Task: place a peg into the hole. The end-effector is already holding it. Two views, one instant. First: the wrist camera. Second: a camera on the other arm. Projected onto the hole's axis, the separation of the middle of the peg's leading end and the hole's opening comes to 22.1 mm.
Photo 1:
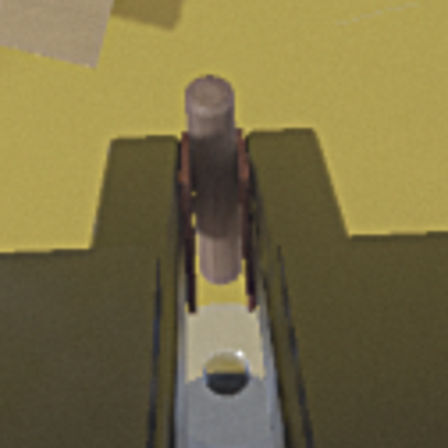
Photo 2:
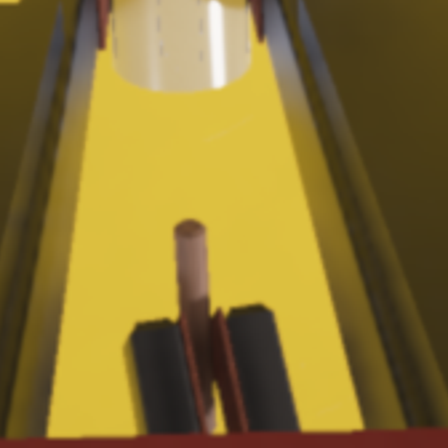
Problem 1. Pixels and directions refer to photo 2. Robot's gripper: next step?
It's lined up and straight, so slide it straight in.
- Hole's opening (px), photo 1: (226, 372)
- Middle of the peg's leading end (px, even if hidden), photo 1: (221, 268)
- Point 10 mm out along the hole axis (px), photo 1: (224, 328)
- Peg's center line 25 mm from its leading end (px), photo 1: (211, 124)
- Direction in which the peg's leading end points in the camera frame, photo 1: [0.10, 0.59, 0.80]
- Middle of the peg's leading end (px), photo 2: (189, 225)
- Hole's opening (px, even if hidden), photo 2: (181, 61)
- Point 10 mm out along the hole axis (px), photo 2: (185, 137)
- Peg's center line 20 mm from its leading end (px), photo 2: (197, 363)
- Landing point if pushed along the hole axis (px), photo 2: (181, 60)
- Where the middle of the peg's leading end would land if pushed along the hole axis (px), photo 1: (226, 371)
